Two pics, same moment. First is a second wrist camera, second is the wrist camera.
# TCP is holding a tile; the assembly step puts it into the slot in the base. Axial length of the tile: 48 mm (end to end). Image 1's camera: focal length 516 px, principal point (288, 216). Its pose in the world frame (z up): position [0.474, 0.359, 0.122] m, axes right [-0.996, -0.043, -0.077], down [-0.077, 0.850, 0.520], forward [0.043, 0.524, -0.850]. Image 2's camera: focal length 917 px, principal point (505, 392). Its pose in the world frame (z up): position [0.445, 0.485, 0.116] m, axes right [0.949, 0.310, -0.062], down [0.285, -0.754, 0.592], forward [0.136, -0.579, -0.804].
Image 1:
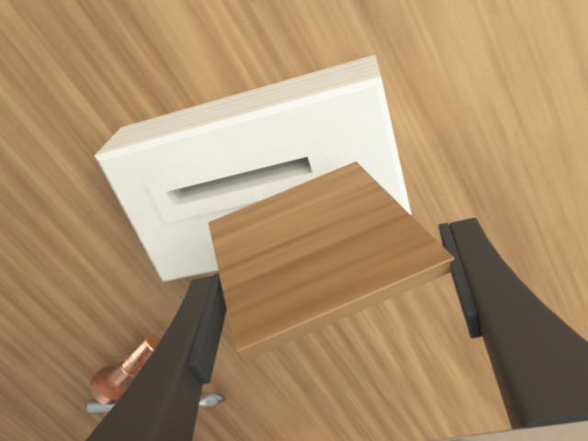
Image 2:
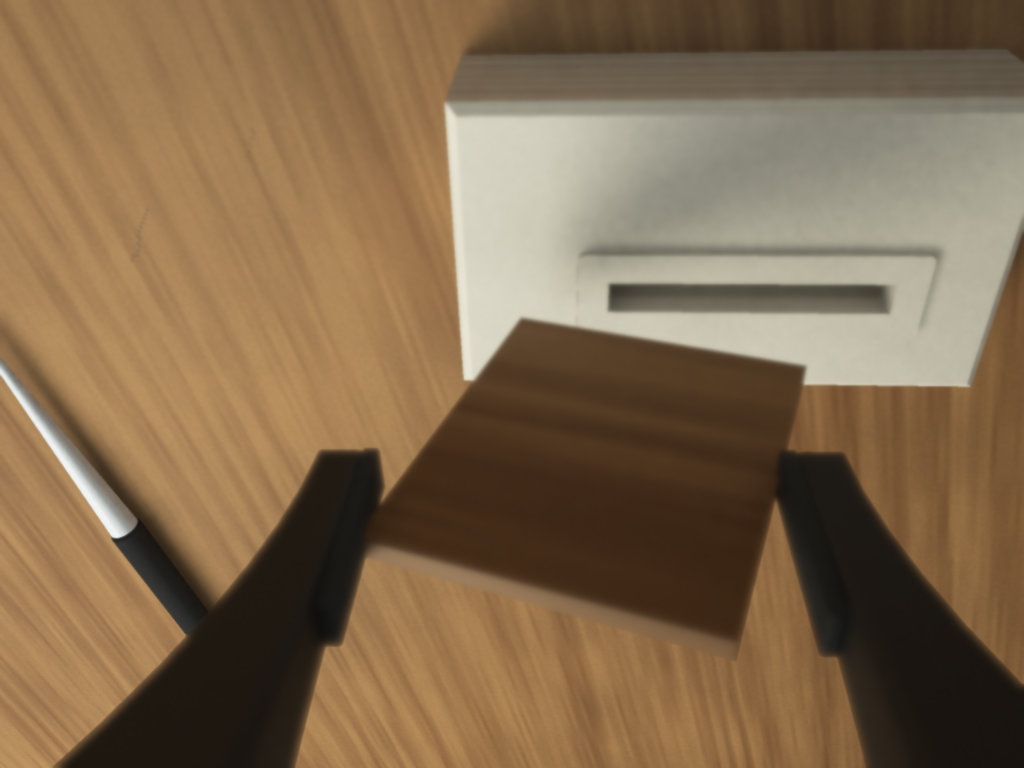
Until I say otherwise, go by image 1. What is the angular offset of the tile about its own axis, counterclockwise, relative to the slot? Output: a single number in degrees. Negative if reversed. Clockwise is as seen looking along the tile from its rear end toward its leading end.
0.9
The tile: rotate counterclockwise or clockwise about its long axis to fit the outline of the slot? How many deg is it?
Clockwise, 0.9°
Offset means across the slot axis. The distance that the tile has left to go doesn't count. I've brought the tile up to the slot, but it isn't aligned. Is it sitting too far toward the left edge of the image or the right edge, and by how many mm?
The right edge, 12.8 mm
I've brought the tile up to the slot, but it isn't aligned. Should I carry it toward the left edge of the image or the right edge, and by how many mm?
The left edge, 12.8 mm
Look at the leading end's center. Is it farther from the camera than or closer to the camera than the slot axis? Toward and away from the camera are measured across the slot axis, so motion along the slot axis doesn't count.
Closer
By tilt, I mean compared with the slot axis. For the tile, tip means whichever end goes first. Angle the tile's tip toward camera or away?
toward
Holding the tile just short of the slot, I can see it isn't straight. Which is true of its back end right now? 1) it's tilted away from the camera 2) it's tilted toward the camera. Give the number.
2
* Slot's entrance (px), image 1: (237, 182)
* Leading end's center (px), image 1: (284, 195)
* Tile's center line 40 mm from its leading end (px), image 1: (333, 283)
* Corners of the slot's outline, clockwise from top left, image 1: (166, 191), (307, 156), (312, 172), (173, 206)
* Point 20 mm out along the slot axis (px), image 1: (224, 220)
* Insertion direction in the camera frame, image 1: [0.08, -0.52, 0.85]
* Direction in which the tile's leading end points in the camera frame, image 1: [-0.23, -0.44, 0.87]
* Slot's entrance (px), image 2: (749, 298)
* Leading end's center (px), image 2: (656, 348)
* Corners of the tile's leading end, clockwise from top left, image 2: (521, 316), (807, 364), (803, 382), (522, 333)
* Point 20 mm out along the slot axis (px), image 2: (772, 375)
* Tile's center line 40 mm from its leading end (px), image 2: (560, 540)
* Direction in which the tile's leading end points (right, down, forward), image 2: [0.38, -0.55, 0.75]
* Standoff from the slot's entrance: 14.1 mm
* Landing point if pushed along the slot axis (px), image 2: (649, 296)
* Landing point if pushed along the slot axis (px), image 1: (288, 170)
